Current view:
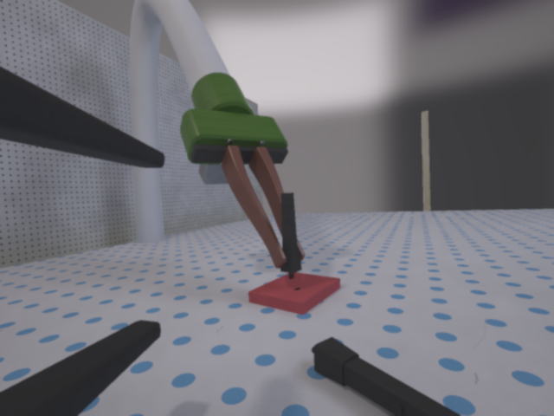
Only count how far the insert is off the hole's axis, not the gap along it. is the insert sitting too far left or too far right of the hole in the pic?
too far left
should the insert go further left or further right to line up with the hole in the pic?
further right
